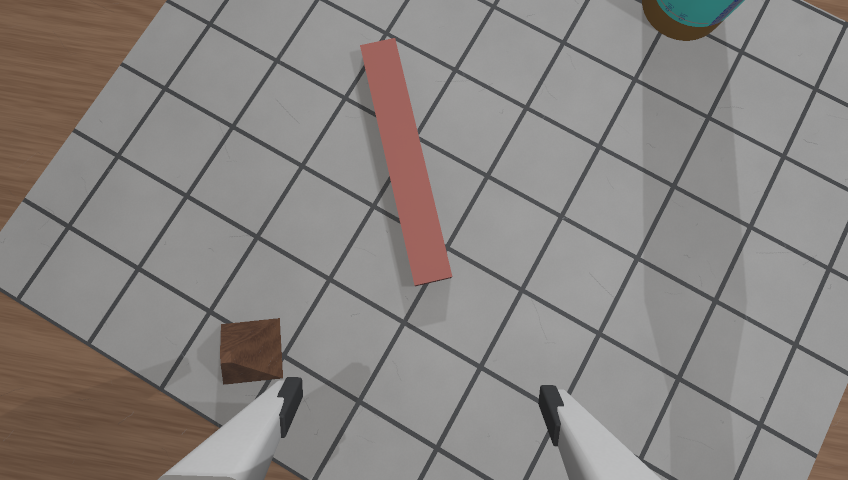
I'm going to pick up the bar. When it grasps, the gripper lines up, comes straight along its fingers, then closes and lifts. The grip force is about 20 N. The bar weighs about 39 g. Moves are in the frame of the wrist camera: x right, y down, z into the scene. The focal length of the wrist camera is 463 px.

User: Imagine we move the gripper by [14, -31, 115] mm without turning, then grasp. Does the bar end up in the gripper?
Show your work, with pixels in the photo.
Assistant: Open fingertips: [378, 270] and [512, 274]
Their height above the table: 9 mm
Way in: clear.
The fingers overlap it by 5 mm from their tips.
Width at the pads: 24 mm
Once gripped, the pads press on it about 10° from head-on.
Weight: about 39 g
Center of mass: [404, 159]
The pads can hold that.
Answer: Yes

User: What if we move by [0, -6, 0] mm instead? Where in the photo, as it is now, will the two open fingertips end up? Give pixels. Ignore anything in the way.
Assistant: [303, 369] and [539, 377]

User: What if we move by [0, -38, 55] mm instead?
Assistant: [334, 263] and [508, 268]

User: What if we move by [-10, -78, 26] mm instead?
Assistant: [294, 163] and [496, 169]

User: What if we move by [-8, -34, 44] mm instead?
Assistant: [309, 275] and [493, 280]
